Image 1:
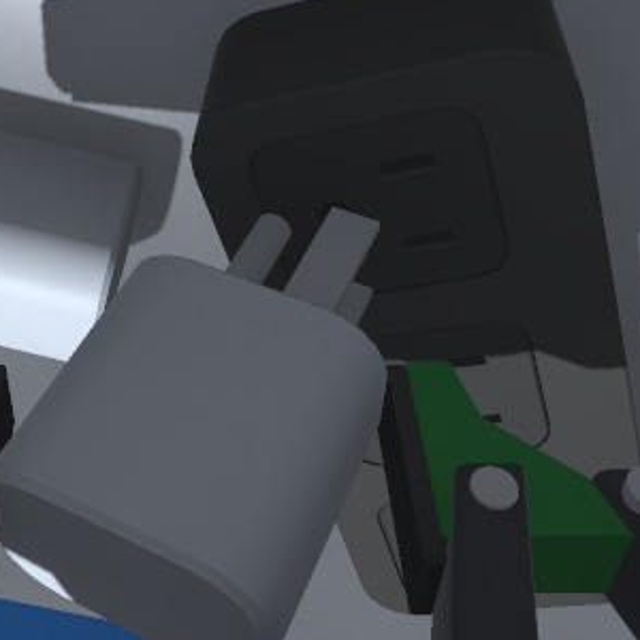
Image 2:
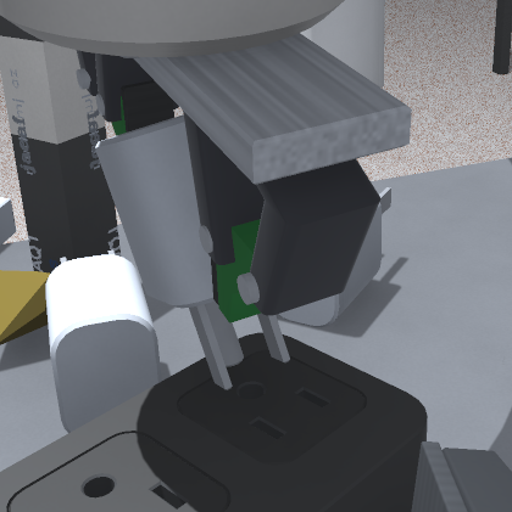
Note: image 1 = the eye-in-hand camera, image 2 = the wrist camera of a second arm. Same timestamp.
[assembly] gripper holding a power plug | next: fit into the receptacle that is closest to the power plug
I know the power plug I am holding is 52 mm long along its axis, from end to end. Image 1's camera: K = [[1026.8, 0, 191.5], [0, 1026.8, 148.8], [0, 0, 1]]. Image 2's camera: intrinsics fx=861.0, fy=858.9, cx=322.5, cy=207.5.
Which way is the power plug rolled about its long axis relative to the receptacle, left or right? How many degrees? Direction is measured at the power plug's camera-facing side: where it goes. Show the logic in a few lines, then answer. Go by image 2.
Across its leading end, its midline runs from (211, 382) to (274, 353)
Matched to the receptacle, that would run from (217, 384) to (268, 352)
So it's rolled about 19° left
Answer: Left, 19°
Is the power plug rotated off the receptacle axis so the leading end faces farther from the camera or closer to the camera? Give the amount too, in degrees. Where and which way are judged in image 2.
Closer, 15°
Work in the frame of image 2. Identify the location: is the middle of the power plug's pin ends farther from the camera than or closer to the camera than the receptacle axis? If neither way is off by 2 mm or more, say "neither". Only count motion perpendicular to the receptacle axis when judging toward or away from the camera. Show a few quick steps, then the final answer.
Image 2: leading end at (243, 368), receptacle at (272, 401)
Image 1: leading end at (317, 238), receptacle at (379, 211)
Let g be the gap along the axis, d the offset away from image 2's camera, and s the offset to the right in image 2
s ≈ -5.2 mm
In image 2 it looks 6.9 mm out along the axis: 0.81 g + 0.59 d + 0.01 s = 6.9
In image 1 it looks -8.1 mm across the axis (right is positive): -0.87 d + 0.5 s = -8.1
Solving: g = 4.0 mm, d = 6.3 mm
Answer: Farther
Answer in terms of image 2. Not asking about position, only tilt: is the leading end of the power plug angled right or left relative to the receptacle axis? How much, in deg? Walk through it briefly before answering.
Leading end at (243, 368)
50 mm back along its center line: (163, 131)
If it were straight, that would be at (229, 132)
The difference has a component of 69.6 px left
At about 5.45 px/mm, that's 69.6 / 5.45 = 12.8 mm
Its rear end leans asin(12.8 / 50) = 15° that way, so its leading end points right
Answer: Right, 15°
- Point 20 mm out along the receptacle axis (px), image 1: (380, 315)
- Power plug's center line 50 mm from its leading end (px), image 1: (125, 568)
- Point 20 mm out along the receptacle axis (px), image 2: (267, 313)
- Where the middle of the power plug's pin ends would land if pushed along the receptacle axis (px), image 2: (244, 384)
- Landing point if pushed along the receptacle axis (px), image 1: (318, 219)
